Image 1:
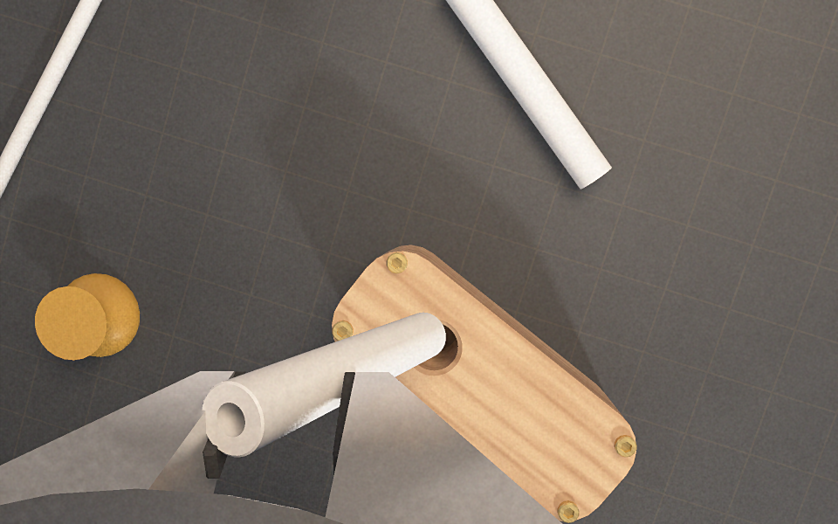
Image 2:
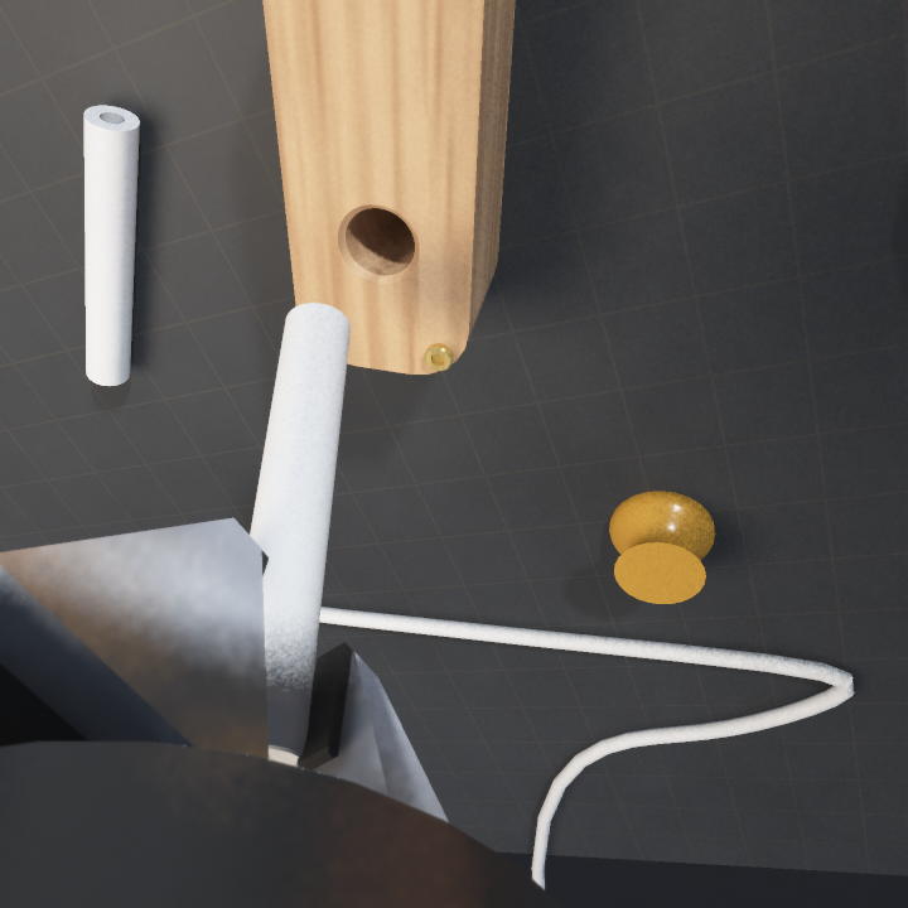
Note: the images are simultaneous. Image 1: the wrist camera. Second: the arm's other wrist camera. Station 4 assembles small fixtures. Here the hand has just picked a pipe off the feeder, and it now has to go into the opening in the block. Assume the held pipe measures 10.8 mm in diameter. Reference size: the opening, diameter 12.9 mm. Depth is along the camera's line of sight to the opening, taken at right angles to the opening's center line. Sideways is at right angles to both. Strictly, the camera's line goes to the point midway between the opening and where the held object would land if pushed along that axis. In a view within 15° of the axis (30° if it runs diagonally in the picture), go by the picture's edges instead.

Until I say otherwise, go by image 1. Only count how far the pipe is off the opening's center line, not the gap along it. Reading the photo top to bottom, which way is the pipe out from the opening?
Toward the top
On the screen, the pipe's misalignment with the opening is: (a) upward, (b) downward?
(a) upward
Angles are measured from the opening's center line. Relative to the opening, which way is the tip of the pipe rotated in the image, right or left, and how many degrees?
Right, 20 degrees
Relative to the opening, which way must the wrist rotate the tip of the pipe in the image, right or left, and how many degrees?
Left, 20 degrees
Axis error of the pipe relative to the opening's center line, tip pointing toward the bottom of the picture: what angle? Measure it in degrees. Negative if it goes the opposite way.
0
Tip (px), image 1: (424, 335)
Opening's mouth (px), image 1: (433, 347)
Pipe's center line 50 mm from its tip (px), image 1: (308, 386)
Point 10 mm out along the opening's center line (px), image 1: (431, 355)
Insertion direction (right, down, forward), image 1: [0.06, -0.08, 1.00]
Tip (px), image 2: (318, 325)
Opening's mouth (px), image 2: (378, 245)
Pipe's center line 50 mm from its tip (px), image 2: (280, 605)
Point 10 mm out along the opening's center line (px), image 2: (361, 271)
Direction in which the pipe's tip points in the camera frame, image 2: [0.02, -0.83, 0.56]
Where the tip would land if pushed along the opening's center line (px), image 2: (355, 270)
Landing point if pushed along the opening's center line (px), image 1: (428, 321)
